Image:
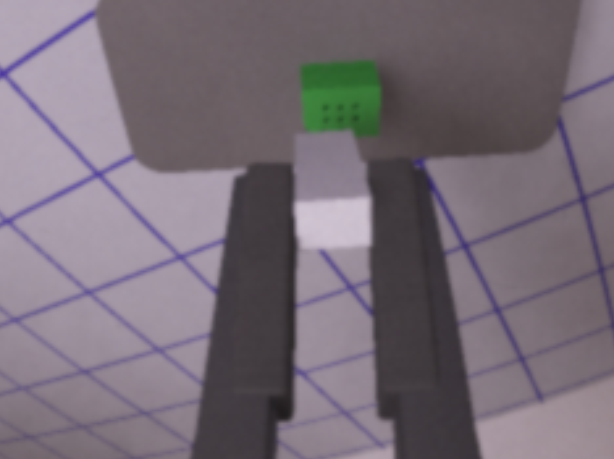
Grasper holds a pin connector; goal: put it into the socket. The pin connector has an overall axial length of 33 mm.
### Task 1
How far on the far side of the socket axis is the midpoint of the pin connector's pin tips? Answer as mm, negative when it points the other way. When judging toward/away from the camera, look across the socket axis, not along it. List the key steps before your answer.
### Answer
Tip at x=322, y=137, socket at x=341, y=113
Gap along the axis ≈ 7.0 mm
Pushed straight in, it lands at x=320, y=112
Its miss has a component of 3.2 px toward the camera
Scale that way ≈ 4.73 px/mm
Offset = 3.2 / 4.73 = 0.7 mm
So: -0.7

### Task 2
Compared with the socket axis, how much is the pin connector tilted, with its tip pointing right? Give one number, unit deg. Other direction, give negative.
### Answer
-2

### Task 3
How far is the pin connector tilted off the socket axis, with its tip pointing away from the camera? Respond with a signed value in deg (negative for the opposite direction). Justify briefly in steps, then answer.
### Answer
If it were straight, the pin connector would be seen about 38° from end-on
It's seen about 18° from end-on
Its rear end leans 38 - 18 = 20° toward the camera, so its tip points away from the camera
So: 20

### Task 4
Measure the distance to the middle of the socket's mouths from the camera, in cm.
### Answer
11.1 cm

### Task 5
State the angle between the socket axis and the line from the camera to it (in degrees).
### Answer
36

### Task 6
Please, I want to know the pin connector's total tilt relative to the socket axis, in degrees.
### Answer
21
